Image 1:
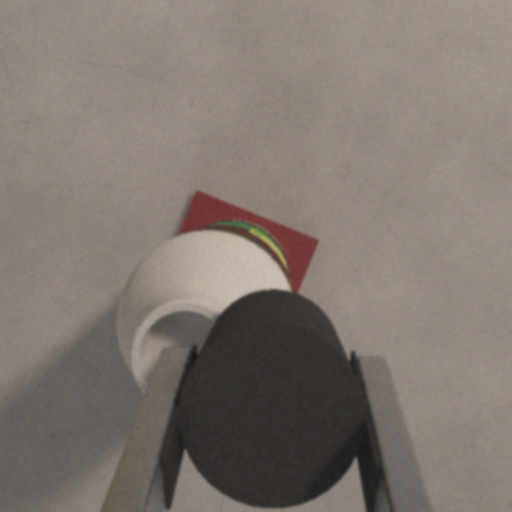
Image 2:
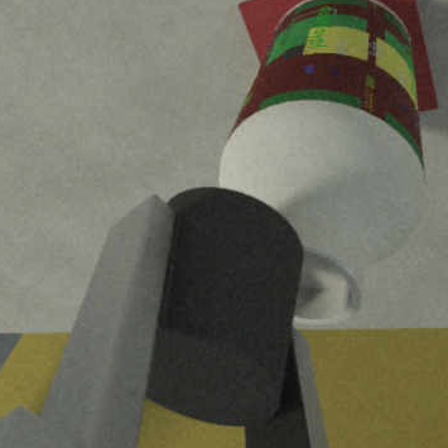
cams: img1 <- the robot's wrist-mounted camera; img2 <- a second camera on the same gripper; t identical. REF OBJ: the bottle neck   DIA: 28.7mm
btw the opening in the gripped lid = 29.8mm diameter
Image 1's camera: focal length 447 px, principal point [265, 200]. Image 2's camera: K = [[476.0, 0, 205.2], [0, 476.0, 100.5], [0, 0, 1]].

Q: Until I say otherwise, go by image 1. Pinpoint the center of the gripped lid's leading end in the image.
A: [273, 356]

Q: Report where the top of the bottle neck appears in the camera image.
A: [185, 357]

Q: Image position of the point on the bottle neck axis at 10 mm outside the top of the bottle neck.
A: [176, 372]

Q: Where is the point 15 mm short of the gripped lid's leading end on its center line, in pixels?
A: [272, 381]

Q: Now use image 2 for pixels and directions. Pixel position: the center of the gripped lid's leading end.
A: [228, 241]

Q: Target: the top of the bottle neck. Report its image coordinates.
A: [300, 288]

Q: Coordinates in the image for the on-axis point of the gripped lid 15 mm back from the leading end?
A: [209, 299]

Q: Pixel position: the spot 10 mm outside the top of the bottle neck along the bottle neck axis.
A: [293, 326]

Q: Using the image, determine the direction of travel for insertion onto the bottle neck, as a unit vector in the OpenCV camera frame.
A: [0.30, -0.54, 0.79]

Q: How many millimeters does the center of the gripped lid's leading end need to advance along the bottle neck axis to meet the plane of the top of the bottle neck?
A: 3.2 mm

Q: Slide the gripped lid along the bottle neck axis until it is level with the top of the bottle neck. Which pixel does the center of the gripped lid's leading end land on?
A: [232, 230]

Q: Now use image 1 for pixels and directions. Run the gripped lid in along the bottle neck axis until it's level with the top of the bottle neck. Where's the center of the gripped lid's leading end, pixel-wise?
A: [273, 351]

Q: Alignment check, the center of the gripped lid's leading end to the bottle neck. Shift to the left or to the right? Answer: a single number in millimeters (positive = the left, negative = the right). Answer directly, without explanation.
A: 20.9

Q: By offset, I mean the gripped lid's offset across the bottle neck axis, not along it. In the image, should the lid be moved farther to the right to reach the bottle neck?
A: No

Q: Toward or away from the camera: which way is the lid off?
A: Toward the camera

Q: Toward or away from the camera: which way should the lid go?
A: Away from the camera

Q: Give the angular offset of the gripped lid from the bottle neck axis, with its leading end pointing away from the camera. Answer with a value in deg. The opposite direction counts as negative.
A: 0.0

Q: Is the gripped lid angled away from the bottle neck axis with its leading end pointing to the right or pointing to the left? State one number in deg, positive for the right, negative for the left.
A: 0.0

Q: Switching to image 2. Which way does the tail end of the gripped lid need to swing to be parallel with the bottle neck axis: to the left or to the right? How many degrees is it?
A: 0.0°

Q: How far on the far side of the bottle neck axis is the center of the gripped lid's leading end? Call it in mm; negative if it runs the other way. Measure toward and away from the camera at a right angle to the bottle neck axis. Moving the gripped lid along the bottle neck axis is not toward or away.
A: -13.2

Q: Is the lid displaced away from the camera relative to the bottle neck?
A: No
